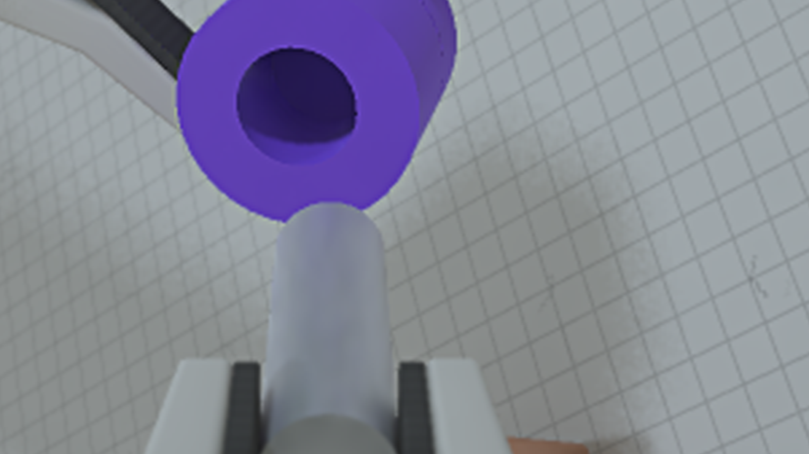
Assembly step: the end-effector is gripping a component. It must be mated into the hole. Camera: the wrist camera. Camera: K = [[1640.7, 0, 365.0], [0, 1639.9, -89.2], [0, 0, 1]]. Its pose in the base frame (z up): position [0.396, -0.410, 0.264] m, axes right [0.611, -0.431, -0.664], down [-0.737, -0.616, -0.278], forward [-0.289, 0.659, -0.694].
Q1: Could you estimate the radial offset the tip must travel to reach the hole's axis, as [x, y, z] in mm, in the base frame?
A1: [3.3, 8.3, 7.6]

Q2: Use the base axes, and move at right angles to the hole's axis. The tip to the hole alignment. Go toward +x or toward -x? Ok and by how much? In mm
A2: +x, 3.3 mm

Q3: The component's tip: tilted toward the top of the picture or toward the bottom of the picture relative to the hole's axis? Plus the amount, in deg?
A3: 0 degrees

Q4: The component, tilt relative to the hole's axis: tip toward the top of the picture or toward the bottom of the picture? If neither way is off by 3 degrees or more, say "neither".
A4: neither

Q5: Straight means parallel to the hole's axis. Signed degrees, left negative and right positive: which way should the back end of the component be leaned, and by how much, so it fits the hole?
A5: -13°

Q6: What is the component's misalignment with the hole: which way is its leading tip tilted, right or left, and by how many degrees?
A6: Left, 13 degrees

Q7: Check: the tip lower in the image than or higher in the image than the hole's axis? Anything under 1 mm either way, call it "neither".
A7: lower

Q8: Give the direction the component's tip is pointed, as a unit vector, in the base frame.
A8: [-0.13, 0.79, -0.60]

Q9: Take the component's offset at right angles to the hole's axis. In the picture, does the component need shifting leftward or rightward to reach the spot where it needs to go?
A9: It needs shifting leftward.

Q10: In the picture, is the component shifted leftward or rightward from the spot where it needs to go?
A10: It's shifted rightward.
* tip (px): [330, 254]
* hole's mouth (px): [296, 107]
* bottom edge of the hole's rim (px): [296, 165]
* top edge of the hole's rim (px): [295, 47]
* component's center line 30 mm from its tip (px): [329, 415]
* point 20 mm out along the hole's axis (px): [243, 177]
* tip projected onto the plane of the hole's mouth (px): [359, 199]
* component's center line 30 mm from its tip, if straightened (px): [245, 410]
